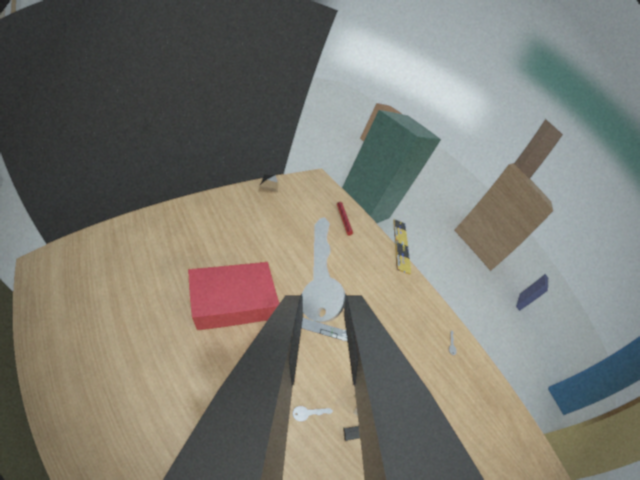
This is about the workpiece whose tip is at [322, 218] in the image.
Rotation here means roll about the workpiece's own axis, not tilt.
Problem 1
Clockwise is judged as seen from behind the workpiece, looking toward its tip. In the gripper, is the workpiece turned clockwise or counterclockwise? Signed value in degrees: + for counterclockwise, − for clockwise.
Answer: 22.0
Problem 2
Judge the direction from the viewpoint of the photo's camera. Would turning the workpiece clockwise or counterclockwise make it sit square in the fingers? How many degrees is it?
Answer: 22.0 degrees clockwise
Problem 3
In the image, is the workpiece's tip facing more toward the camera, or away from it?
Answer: Away
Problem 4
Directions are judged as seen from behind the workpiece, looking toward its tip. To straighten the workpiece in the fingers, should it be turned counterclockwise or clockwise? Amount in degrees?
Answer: 22.0 degrees clockwise
